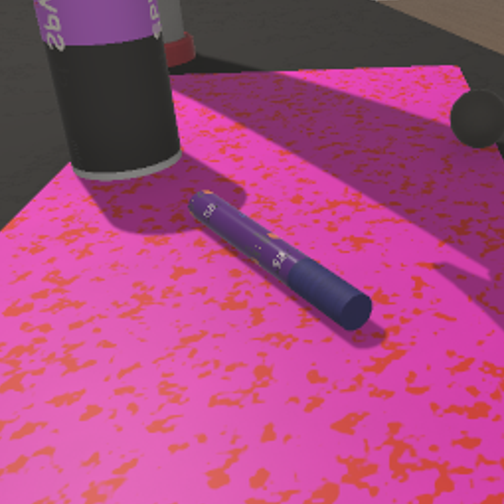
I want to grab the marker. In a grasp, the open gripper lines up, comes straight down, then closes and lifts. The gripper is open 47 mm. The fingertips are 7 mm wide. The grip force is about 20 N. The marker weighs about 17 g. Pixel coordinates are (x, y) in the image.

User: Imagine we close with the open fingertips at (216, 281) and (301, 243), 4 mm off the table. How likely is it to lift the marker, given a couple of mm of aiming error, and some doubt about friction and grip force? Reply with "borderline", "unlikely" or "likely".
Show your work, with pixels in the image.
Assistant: Way in: clear.
The fingers overlap it by 12 mm from their tips.
Width at the pads: 16 mm
Once gripped, the pads press on it head-on.
Weight: about 17 g
Center of mass: (269, 251), 1 mm horizontally from the middle of where it's gripped
The pads can hold that.
Answer: likely
